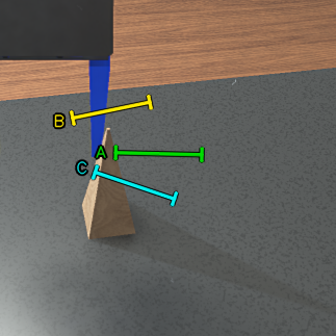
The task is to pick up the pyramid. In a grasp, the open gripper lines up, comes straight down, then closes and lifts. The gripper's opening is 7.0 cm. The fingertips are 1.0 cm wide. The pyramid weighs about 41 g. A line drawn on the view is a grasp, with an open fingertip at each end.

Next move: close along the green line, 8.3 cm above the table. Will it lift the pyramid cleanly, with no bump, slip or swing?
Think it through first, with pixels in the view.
Open fingertips: [115, 152] and [201, 154]
Way in: a finger hits the pyramid at [109, 129].
Answer: No.
